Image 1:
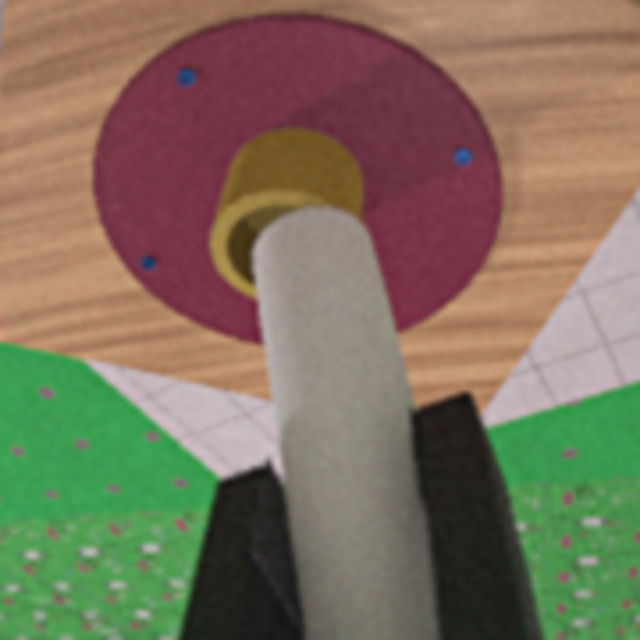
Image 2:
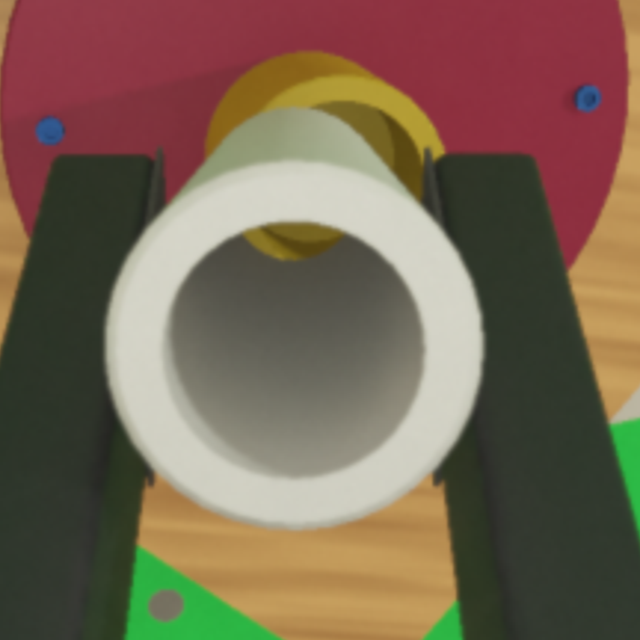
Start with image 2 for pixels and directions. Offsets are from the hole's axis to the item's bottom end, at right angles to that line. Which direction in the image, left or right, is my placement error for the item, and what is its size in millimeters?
Left, 7.3 mm
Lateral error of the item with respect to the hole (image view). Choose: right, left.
Left
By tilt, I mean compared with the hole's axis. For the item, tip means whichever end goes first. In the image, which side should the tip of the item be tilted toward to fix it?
Left
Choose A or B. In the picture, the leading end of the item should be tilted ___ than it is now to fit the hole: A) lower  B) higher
B
